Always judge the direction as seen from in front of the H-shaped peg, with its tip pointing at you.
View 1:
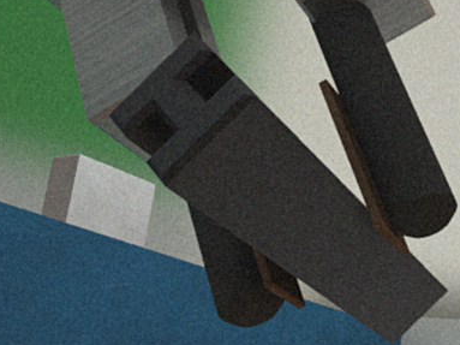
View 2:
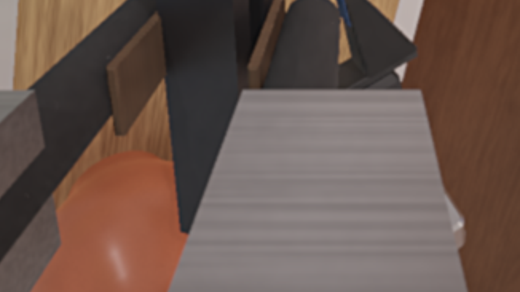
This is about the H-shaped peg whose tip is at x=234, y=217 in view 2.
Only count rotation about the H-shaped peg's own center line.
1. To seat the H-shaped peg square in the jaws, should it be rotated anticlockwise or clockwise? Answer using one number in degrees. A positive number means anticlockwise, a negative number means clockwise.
-19
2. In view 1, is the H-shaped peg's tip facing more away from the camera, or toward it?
toward
